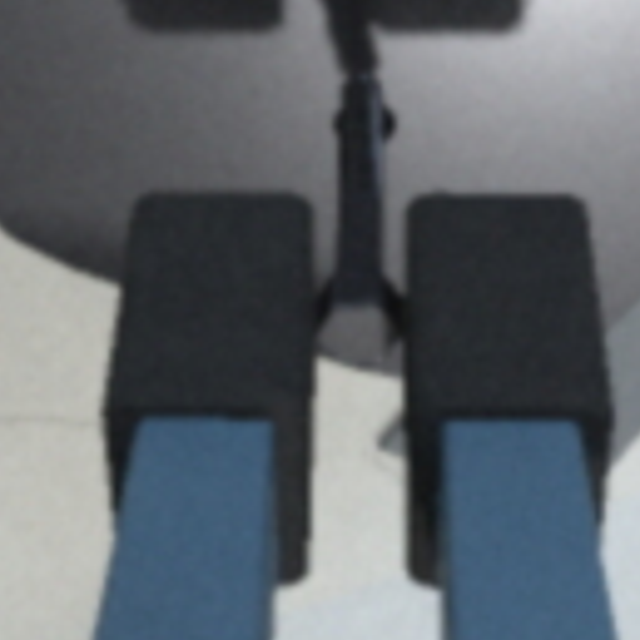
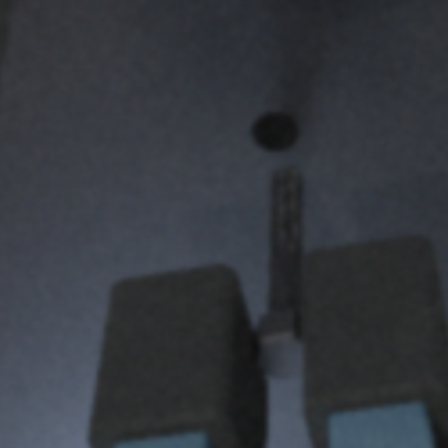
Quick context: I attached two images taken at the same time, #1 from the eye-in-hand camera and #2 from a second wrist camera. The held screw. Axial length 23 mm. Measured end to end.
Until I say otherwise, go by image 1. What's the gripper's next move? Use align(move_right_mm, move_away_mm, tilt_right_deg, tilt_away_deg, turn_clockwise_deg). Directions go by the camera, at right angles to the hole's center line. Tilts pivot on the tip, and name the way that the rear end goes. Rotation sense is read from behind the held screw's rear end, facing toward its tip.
align(0.2, 4.2, 0, 0, 0)
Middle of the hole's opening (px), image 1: [364, 123]
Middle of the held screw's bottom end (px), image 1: [361, 90]
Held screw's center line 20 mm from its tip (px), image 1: [359, 297]
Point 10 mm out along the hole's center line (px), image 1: [363, 219]
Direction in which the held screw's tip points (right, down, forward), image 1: [0.01, -0.57, 0.82]
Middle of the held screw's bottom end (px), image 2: [286, 180]
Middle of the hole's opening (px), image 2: [275, 132]
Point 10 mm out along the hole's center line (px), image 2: [274, 199]
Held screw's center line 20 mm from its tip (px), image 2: [285, 330]
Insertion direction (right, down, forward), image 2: [0.01, -0.57, 0.82]
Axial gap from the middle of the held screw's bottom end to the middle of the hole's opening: 1.8 mm
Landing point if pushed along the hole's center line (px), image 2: [286, 168]
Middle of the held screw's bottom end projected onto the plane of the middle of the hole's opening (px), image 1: [361, 74]
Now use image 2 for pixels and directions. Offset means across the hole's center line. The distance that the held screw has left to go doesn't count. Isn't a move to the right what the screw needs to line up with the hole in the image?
No
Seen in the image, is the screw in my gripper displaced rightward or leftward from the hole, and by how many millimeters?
Rightward, 1.1 mm
